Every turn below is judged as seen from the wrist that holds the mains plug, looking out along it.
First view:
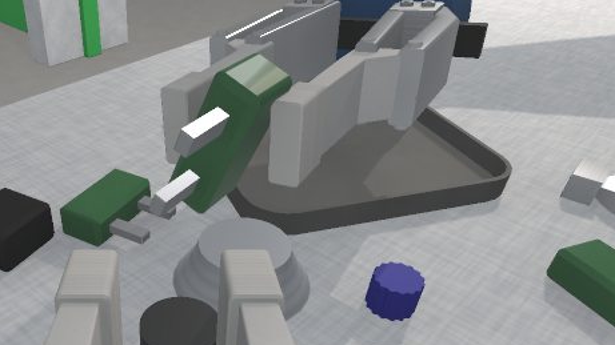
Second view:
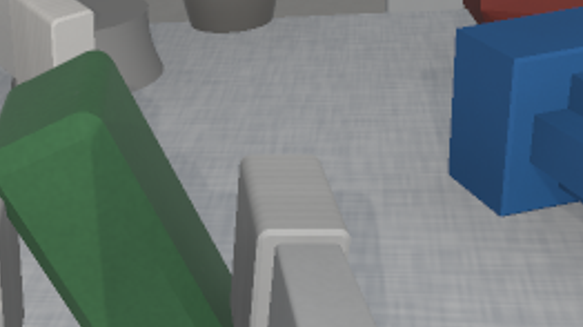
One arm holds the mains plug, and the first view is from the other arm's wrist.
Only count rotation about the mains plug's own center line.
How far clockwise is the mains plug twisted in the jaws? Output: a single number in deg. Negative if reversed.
-28
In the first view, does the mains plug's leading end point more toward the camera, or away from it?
Toward
